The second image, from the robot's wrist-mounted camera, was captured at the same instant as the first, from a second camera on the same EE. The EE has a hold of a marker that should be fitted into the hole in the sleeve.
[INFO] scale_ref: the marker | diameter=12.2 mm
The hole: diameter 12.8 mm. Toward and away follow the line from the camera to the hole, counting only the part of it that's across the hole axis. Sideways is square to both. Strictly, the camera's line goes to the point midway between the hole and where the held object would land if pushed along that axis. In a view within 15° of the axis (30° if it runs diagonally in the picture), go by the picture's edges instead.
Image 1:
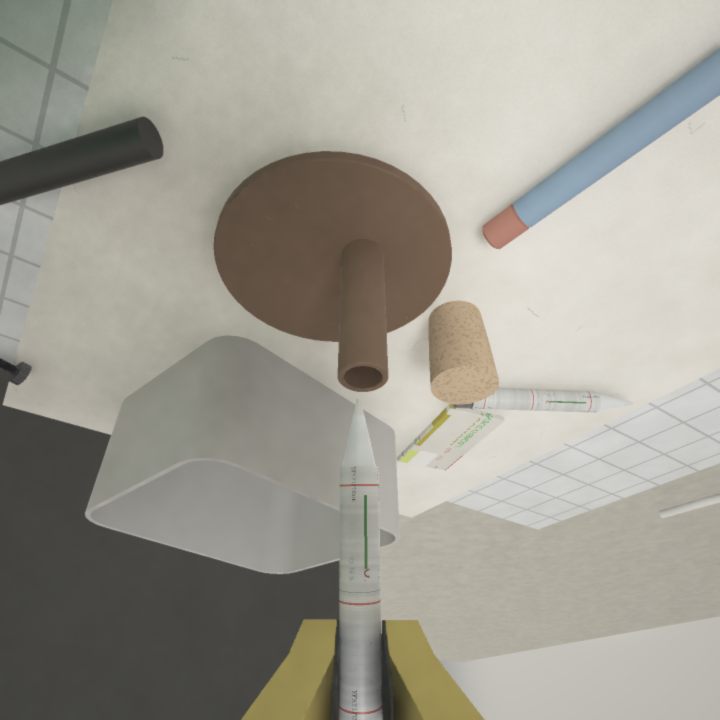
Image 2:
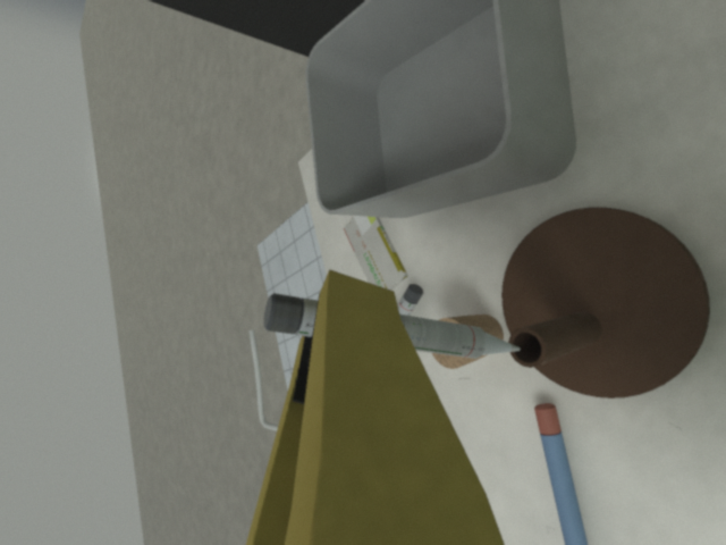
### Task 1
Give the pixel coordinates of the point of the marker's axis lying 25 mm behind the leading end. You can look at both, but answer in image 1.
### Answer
[359, 478]

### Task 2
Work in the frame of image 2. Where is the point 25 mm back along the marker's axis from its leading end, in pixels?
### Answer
[468, 341]

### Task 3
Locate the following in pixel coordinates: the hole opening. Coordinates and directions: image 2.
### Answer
[526, 347]

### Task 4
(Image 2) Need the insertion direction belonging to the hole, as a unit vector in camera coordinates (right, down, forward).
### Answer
[0.75, -0.04, 0.67]

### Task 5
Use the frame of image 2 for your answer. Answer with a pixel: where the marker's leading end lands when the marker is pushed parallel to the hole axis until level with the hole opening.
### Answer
[528, 345]

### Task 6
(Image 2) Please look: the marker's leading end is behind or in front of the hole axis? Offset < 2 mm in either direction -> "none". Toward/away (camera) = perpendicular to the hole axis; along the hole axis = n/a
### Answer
none

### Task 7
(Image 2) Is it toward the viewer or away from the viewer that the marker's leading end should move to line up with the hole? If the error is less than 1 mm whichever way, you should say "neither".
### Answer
Away

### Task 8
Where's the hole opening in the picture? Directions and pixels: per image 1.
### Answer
[362, 378]

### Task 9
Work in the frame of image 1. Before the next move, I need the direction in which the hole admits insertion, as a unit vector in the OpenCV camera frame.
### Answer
[0.00, -0.79, 0.61]

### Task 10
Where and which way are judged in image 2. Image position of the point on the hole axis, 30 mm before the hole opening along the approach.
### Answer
[487, 360]

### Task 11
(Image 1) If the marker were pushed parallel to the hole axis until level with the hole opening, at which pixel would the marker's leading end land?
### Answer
[358, 377]

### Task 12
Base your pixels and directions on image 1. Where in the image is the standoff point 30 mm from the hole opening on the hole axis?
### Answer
[363, 460]

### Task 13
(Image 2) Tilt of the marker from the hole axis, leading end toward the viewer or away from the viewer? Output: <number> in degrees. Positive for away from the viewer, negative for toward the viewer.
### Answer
-13

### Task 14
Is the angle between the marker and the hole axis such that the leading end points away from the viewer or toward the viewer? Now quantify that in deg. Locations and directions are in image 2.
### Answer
13 deg toward

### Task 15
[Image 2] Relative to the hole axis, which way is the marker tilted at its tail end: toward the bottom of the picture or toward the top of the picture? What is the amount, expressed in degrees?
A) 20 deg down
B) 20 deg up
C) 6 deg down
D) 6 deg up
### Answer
B

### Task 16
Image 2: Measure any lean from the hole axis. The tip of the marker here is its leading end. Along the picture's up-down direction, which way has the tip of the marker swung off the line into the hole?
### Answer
Downward

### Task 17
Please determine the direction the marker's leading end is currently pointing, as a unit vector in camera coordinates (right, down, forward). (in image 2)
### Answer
[0.91, 0.18, 0.37]

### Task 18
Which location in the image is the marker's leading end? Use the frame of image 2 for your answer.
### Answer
[518, 349]

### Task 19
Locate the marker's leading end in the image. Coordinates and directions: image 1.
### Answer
[358, 398]

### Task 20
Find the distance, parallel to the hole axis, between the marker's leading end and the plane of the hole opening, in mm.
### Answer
8.4 mm
